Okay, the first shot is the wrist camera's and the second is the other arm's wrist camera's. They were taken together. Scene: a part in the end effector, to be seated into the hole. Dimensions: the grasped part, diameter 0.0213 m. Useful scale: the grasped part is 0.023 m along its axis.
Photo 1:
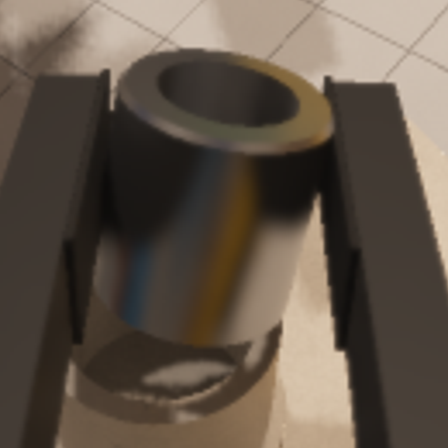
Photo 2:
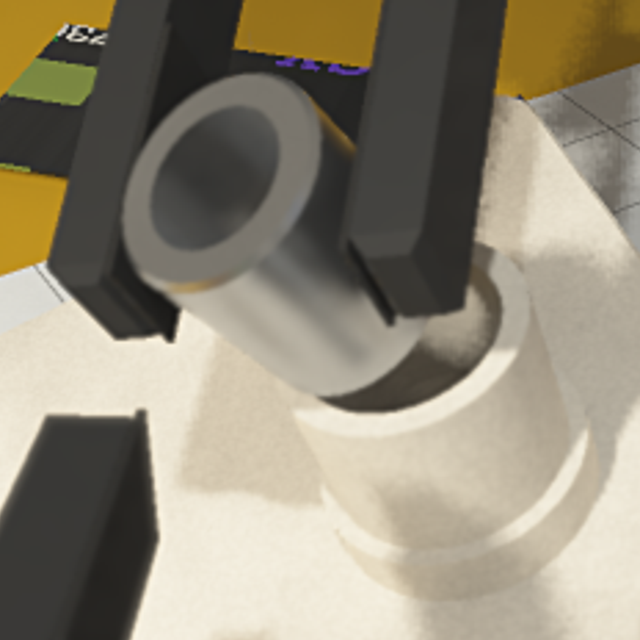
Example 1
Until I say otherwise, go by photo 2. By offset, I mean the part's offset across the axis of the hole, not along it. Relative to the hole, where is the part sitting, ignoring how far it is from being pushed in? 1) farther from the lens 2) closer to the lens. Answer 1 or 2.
1
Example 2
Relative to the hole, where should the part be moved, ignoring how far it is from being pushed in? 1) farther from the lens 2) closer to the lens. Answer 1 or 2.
2
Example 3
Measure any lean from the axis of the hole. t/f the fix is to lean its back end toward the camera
false
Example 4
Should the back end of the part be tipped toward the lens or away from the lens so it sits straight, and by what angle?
Away from the lens, 11°
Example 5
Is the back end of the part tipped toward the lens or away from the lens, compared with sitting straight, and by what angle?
Toward the lens, 11°
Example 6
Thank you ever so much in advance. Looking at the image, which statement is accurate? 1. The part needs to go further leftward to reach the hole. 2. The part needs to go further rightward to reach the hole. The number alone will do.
2
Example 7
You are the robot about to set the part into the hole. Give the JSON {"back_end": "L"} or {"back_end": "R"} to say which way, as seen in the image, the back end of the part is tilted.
{"back_end": "L"}
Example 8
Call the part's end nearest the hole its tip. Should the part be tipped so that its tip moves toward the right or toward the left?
Its tip should move toward the left.
